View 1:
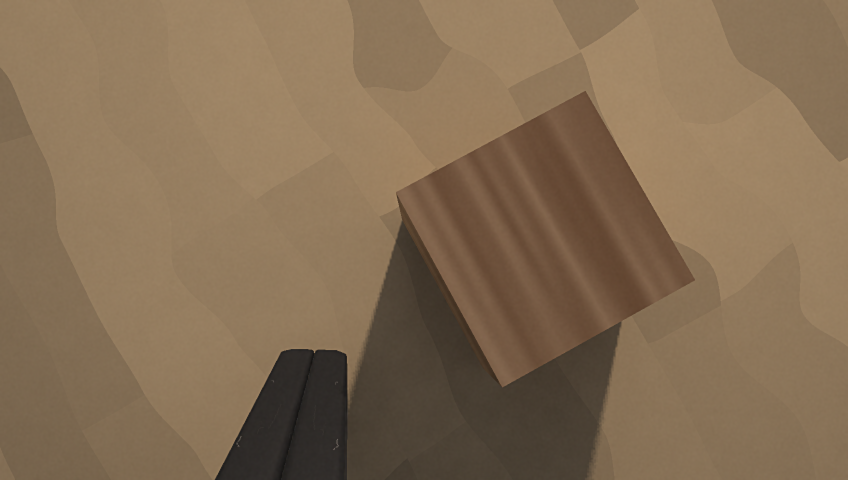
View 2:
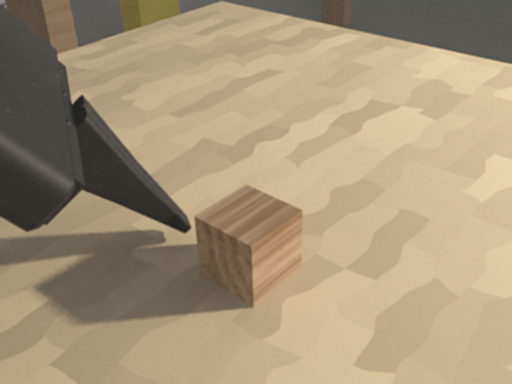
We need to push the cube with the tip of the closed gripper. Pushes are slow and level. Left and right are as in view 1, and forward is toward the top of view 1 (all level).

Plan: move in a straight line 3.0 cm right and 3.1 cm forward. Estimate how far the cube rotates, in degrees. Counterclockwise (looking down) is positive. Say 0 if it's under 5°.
-19

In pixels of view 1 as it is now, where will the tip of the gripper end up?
(460, 207)
